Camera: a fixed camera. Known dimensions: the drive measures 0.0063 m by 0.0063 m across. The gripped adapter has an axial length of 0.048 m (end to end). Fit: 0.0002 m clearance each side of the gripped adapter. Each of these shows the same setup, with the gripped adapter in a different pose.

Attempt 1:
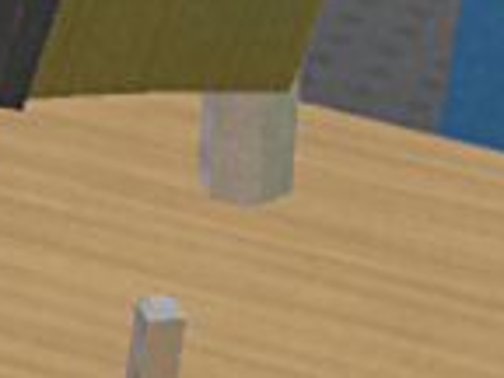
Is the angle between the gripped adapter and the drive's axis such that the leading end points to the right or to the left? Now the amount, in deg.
4° right
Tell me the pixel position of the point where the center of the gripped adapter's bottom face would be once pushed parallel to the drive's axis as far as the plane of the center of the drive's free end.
[227, 298]
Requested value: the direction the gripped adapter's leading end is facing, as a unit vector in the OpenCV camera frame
[-0.07, 0.96, 0.29]

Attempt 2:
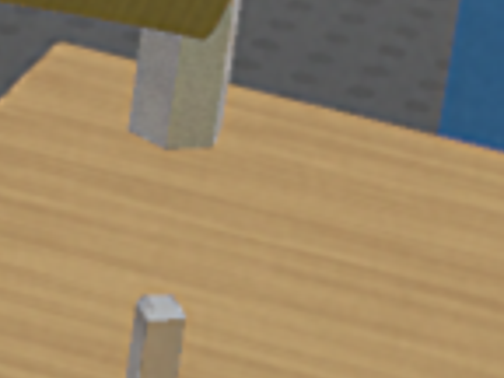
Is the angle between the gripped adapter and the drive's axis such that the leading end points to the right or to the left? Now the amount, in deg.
0°
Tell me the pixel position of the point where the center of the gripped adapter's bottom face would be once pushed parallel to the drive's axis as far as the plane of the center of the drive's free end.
[150, 301]
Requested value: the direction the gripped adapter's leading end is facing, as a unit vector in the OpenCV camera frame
[-0.14, 0.94, 0.32]

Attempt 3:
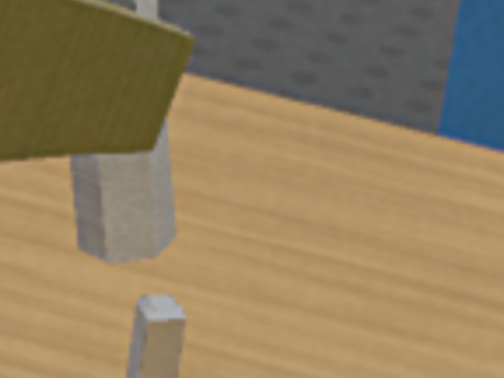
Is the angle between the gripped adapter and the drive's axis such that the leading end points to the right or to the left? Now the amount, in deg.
12° right
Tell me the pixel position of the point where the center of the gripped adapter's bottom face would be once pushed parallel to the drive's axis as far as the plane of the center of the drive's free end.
[119, 303]
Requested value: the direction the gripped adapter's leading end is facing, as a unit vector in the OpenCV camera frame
[0.06, 0.95, 0.29]
